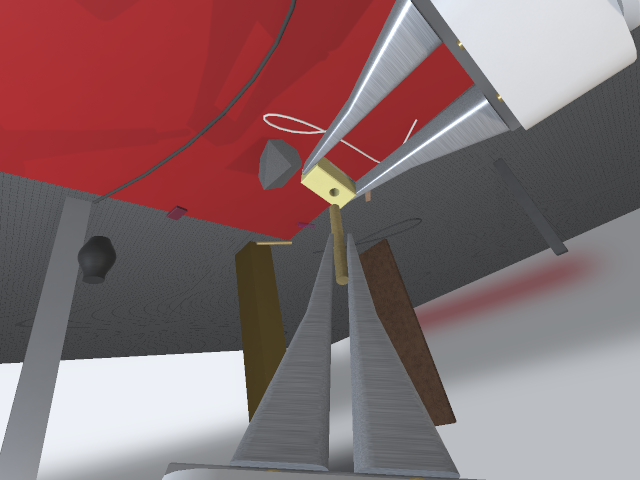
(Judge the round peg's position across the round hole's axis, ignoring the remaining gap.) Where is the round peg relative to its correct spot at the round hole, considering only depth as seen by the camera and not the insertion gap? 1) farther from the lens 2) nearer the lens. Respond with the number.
2
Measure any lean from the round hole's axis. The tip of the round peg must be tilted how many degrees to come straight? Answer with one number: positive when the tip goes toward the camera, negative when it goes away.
+1.7°
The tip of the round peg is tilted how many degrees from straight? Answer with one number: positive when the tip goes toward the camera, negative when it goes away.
-1.7°
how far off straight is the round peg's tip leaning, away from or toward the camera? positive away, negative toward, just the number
+1.7°
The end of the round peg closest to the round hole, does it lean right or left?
It leans left.
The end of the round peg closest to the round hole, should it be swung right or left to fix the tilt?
It should be swung right.
